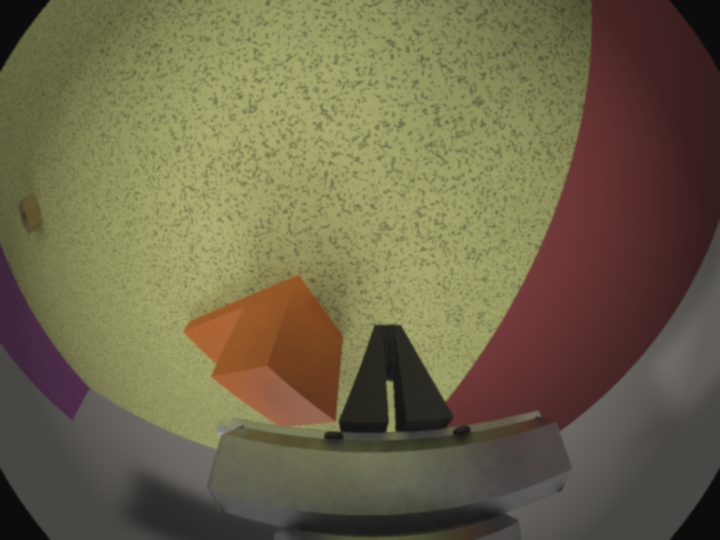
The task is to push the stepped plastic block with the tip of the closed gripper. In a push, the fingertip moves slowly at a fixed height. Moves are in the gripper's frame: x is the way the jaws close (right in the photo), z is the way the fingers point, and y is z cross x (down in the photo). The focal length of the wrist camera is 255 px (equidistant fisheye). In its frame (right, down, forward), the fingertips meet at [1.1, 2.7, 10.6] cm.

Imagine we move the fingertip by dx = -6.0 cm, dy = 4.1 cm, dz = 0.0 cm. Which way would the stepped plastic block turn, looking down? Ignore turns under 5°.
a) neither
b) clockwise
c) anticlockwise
a

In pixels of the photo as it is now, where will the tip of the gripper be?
[272, 377]

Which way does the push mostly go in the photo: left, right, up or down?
left

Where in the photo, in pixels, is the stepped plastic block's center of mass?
[270, 350]

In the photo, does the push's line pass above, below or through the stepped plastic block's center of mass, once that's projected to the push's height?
Through it
